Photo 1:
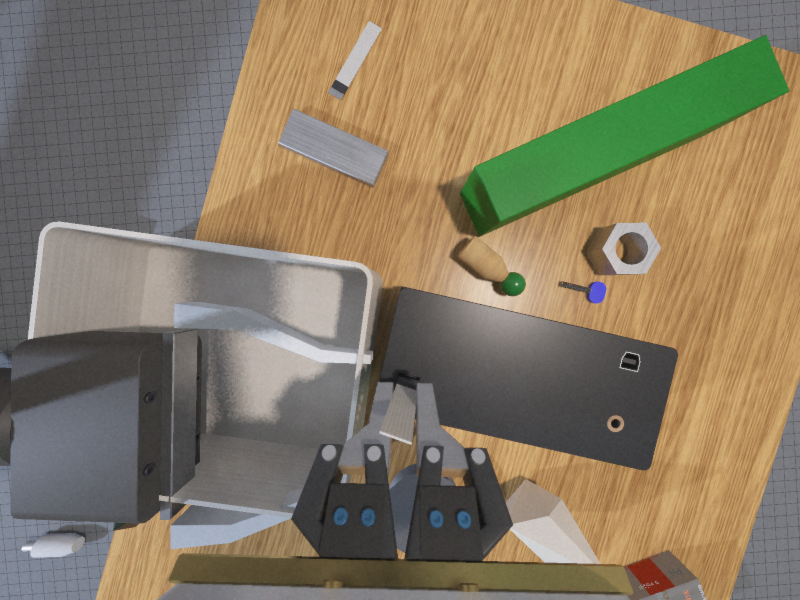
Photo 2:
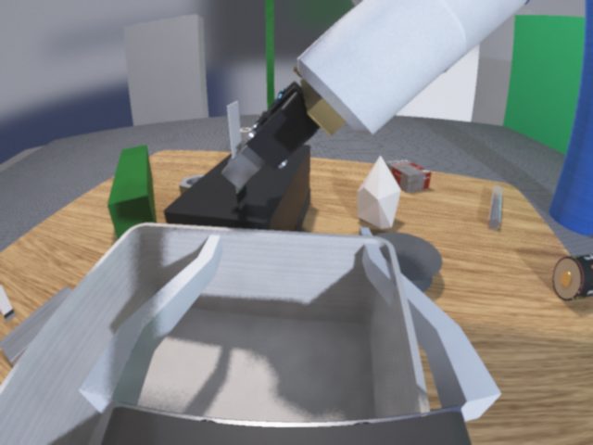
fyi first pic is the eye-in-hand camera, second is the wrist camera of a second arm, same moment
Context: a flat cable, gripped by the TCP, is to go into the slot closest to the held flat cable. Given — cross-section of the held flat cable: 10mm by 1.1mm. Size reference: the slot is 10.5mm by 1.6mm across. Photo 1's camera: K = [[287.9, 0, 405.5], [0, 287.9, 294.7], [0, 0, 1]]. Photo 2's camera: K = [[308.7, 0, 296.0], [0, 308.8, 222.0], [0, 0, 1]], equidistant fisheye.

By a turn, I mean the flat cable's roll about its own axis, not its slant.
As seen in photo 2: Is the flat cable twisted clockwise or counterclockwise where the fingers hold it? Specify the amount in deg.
16° clockwise
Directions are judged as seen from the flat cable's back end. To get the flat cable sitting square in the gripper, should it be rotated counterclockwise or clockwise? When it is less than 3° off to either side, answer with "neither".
Counterclockwise
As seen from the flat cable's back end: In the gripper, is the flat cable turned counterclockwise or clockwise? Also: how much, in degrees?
16° clockwise
